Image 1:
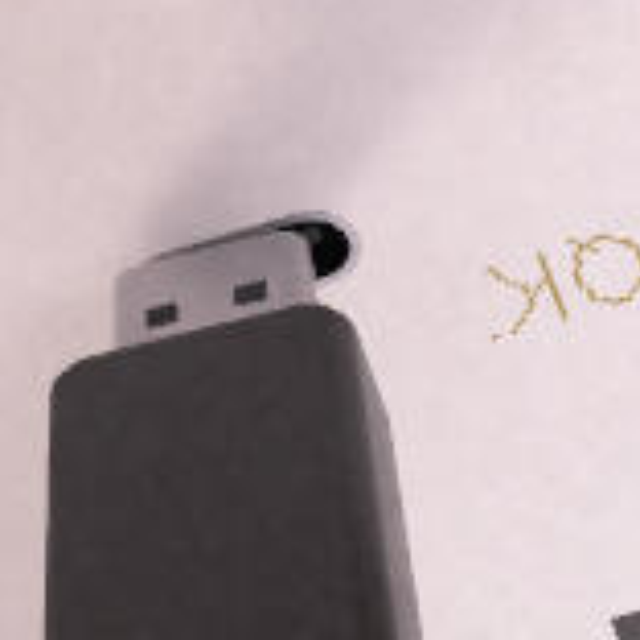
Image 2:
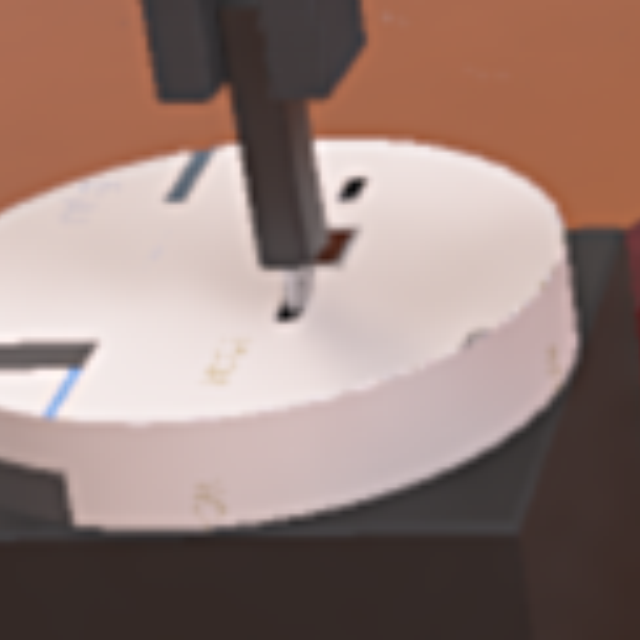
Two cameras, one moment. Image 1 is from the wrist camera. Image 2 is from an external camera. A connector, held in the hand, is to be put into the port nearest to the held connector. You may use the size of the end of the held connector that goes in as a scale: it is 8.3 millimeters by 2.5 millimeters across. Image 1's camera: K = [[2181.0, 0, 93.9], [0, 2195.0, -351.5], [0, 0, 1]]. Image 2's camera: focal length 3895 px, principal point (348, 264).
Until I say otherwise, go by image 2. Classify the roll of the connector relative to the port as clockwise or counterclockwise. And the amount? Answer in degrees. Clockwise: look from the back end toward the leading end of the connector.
clockwise, 3°
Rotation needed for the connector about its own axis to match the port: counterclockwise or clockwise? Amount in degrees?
counterclockwise, 3°
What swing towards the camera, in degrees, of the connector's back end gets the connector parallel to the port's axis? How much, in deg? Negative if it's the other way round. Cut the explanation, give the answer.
0
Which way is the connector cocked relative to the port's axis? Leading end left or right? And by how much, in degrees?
right, 1°
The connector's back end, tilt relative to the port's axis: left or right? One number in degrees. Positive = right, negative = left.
-1
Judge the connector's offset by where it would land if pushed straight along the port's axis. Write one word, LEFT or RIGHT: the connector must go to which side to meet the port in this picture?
LEFT
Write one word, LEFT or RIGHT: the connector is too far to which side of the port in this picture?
RIGHT
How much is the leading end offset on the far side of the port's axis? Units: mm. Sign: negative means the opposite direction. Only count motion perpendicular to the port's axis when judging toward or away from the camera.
1
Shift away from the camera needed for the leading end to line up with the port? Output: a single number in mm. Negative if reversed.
-1
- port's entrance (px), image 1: (245, 269)
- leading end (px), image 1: (211, 267)
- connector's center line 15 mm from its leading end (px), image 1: (231, 574)
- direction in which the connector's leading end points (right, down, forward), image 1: [0.00, -0.45, 0.89]
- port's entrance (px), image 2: (291, 308)
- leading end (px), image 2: (301, 298)
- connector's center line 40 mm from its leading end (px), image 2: (257, 31)
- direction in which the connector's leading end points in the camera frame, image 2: [0.14, 0.91, 0.40]
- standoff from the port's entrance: 1 mm
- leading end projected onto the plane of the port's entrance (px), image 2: (302, 305)
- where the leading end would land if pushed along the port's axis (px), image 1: (210, 250)
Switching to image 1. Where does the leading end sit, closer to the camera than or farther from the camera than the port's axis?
closer
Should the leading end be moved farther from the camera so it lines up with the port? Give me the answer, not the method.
yes
